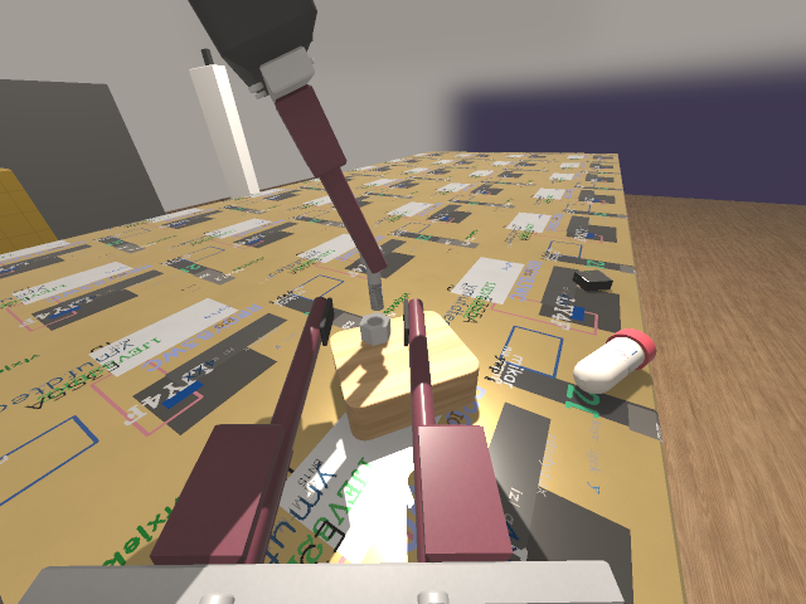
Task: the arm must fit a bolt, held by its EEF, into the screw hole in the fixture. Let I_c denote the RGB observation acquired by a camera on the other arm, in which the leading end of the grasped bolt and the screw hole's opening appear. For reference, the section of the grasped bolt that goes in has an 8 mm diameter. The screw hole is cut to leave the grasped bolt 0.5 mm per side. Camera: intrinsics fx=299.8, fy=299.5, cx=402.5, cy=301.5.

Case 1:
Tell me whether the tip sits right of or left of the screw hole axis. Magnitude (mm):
2 mm right
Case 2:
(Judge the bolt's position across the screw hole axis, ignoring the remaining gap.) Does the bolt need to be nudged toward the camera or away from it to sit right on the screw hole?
Toward it
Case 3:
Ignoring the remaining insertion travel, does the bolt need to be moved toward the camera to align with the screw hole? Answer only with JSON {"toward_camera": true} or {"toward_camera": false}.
{"toward_camera": true}
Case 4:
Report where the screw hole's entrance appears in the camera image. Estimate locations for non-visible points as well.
(374, 320)
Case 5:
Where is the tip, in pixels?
(377, 307)
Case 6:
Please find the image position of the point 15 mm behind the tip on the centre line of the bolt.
(375, 285)
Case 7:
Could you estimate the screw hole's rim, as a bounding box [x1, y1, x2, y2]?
[367, 316, 382, 325]
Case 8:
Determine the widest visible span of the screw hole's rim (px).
15
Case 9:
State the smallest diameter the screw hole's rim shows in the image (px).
8
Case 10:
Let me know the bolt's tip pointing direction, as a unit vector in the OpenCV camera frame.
[0.05, 0.85, 0.52]
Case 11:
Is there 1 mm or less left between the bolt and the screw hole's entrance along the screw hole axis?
No
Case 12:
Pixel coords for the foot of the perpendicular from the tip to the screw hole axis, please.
(373, 310)
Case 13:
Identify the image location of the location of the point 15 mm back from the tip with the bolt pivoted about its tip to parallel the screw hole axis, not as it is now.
(375, 285)
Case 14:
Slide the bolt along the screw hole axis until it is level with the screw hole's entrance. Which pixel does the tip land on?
(378, 317)
